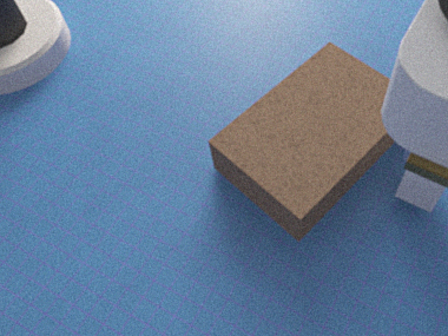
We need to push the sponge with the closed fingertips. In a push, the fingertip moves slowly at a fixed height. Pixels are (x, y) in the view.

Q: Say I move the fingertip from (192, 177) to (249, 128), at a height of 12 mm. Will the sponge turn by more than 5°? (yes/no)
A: yes
